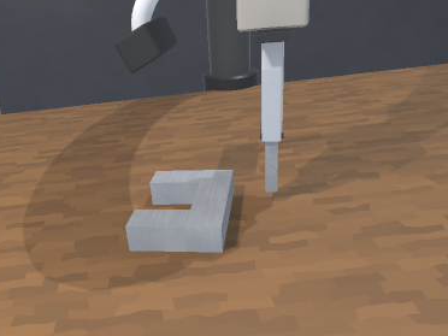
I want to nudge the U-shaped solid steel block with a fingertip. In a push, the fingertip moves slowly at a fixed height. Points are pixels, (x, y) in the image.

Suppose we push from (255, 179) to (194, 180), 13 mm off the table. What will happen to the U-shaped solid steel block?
It slides, and turns counterclockwise by about 25° (seen from above).
